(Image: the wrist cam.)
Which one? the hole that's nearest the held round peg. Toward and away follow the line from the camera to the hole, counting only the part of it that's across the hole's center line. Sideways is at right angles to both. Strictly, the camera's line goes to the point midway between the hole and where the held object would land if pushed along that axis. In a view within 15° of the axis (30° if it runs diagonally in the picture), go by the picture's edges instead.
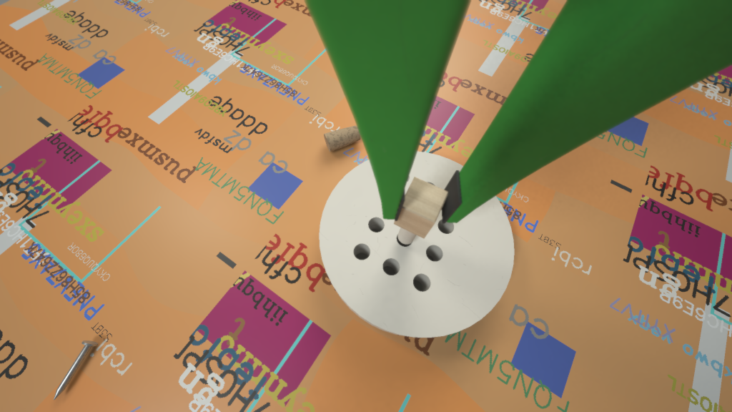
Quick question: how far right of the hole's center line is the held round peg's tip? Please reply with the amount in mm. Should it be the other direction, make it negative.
0.0
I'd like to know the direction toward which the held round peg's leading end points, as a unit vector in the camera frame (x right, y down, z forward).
[-0.01, 0.40, 0.92]
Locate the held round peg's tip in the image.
[405, 236]
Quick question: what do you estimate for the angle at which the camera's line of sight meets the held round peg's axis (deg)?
20
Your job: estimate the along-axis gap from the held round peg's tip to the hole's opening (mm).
4.1
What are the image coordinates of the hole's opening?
[404, 238]
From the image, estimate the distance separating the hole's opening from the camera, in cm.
16.8 cm
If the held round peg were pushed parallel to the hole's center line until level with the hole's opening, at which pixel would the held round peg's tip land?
[404, 238]
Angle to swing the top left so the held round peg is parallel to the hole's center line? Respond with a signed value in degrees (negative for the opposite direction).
0
